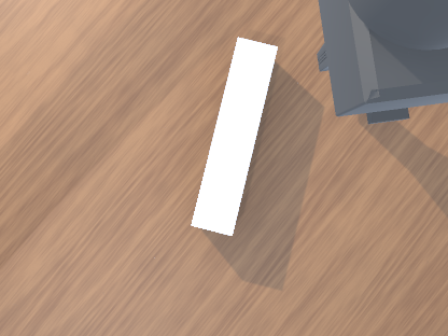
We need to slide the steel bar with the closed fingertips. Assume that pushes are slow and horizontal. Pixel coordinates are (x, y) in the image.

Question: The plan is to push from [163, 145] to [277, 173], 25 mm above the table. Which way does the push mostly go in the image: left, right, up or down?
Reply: right

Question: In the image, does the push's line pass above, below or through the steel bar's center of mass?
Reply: Below it

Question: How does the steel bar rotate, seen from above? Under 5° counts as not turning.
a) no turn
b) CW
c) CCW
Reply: c
